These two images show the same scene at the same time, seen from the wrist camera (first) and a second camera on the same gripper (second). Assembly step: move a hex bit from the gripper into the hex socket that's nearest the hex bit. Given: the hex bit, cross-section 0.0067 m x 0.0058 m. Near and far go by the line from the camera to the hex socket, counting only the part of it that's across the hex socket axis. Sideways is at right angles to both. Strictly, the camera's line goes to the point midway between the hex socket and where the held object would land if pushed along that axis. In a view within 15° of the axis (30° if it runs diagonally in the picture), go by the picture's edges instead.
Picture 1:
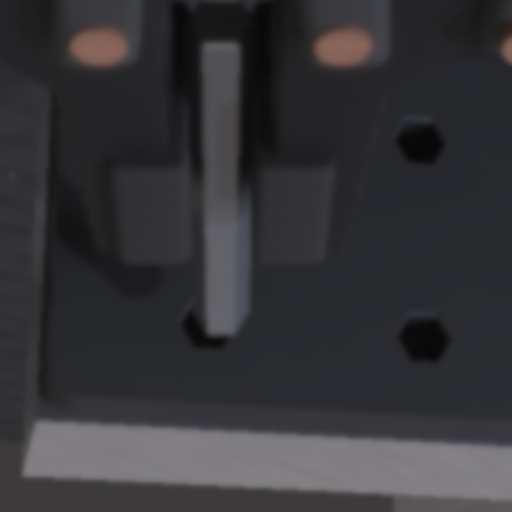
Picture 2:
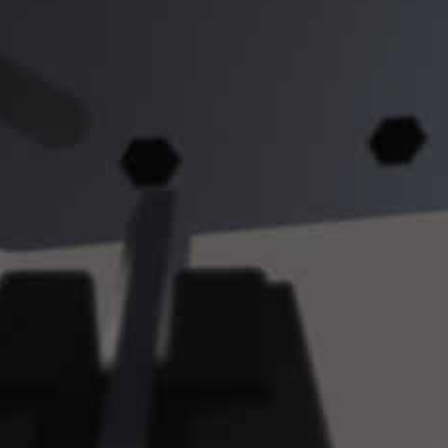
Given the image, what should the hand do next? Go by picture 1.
Tilt the hex bit's tail end 13.3° right and 5.0° to the near side, pivoting on its tip. Move the hex bit 0.9 mm left and 1.0 mm to the far side. Then slide it straight in.
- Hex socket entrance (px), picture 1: (207, 323)
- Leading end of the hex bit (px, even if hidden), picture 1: (220, 314)
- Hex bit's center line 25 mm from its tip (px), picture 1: (220, 204)
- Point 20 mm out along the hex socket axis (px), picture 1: (235, 272)
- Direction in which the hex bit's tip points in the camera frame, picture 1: [0.00, 0.44, 0.90]
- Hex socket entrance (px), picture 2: (148, 162)
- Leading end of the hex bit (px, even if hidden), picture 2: (161, 214)
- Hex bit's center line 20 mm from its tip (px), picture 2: (148, 304)
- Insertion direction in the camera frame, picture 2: [-0.20, -0.62, 0.76]
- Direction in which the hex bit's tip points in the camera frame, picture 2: [-0.04, -0.48, 0.88]
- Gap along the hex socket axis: 8.2 mm
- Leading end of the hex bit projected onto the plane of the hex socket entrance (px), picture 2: (152, 172)
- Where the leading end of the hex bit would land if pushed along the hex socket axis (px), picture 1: (210, 333)
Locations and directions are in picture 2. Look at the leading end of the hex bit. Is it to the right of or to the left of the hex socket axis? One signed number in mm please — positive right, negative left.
0.2
